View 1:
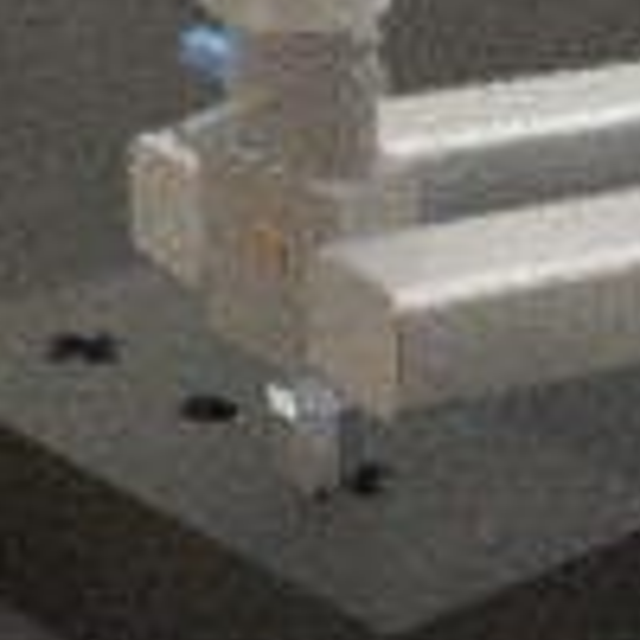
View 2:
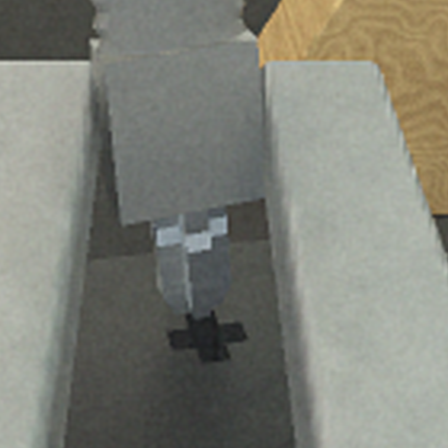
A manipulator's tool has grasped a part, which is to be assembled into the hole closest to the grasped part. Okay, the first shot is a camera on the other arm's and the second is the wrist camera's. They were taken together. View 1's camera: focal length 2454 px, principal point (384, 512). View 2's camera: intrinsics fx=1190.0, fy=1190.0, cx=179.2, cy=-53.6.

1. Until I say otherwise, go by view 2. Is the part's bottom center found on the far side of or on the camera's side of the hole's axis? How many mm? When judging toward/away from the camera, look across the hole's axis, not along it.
3.4 mm to the far side
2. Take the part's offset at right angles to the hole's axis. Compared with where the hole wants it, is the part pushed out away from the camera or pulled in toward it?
Pushed out
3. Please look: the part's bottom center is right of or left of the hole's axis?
left
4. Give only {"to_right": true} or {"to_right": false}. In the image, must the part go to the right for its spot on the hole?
{"to_right": true}
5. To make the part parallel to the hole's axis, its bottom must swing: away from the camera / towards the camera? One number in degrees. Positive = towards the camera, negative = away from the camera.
-7
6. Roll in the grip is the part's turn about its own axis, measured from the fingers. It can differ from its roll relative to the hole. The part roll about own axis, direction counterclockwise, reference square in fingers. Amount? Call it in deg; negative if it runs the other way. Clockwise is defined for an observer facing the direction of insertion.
14
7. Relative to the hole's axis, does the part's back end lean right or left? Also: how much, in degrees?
5° left
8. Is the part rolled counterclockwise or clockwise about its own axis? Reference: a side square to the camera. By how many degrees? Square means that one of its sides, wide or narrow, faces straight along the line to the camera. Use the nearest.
12° counterclockwise
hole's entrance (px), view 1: (346, 479)
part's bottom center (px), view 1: (319, 479)
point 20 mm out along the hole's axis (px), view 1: (353, 265)
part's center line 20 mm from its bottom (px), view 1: (310, 275)
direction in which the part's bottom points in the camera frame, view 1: [0.02, 0.83, 0.56]
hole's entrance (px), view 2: (207, 336)
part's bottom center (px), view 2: (196, 306)
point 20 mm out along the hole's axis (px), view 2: (208, 176)
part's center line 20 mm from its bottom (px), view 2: (181, 139)
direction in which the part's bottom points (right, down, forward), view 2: [0.08, 0.97, 0.23]
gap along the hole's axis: 1.3 mm
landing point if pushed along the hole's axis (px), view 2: (196, 315)
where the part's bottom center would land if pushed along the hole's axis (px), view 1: (319, 492)
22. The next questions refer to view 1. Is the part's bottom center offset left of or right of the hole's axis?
left
